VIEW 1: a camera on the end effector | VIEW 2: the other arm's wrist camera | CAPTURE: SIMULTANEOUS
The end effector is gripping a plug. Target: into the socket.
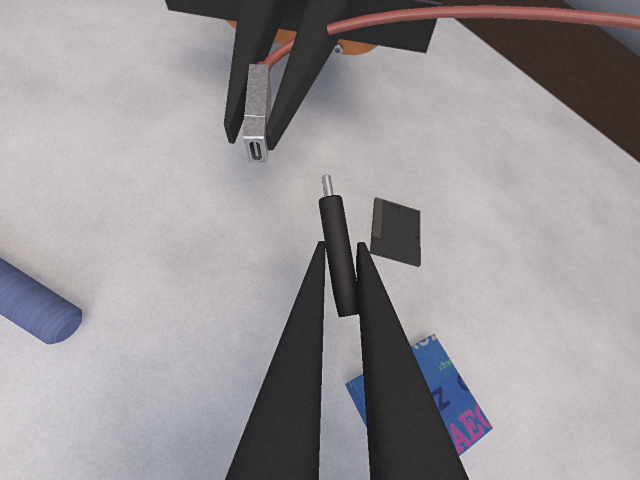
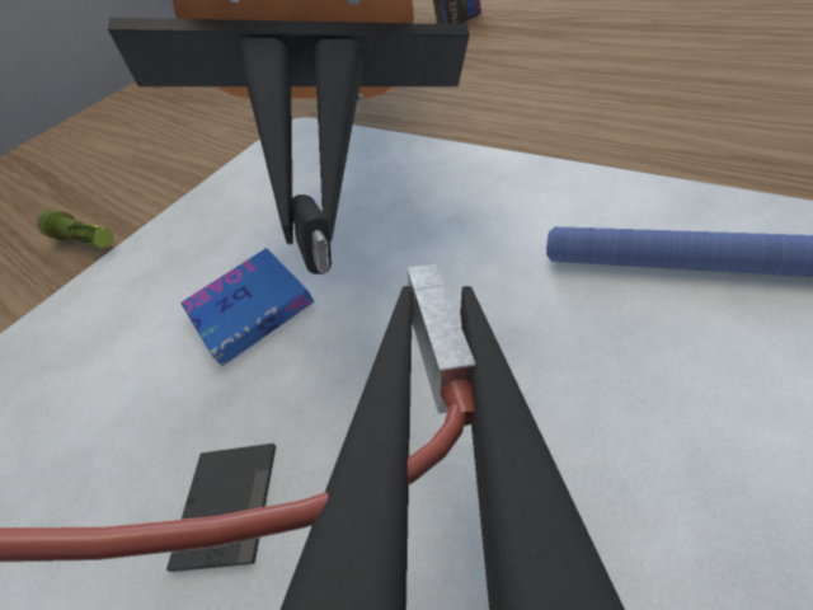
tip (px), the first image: (326,179)
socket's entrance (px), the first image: (255,151)
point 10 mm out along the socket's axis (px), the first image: (253,178)
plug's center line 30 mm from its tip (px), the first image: (344,285)
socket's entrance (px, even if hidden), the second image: (421,286)
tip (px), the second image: (322,256)
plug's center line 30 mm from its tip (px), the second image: (306,222)
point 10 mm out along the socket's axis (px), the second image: (412,261)
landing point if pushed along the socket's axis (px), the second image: (325,287)
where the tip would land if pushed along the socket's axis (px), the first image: (325,145)
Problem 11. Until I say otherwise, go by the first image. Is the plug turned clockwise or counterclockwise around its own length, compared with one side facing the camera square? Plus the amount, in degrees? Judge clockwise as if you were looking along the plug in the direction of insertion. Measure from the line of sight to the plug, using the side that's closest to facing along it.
clockwise, 1.9 degrees
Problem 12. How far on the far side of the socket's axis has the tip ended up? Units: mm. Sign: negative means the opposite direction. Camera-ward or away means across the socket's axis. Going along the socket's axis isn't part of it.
-4.2
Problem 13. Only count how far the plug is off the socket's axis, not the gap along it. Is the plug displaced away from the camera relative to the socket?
No
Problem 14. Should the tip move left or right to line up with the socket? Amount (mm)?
left, 20.5 mm
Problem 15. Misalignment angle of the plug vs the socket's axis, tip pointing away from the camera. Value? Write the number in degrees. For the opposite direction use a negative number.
-13.0
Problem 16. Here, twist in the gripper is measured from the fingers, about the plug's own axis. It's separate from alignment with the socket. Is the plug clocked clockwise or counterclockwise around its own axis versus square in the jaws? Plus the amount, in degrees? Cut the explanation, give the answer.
counterclockwise, 1.4 degrees
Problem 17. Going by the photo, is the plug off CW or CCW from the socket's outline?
It's off 5.3° CCW.
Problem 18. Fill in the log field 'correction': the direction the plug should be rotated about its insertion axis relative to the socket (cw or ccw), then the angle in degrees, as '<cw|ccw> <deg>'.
cw 5.3
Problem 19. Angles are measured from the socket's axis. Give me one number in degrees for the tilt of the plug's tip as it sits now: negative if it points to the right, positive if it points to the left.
+9.1°
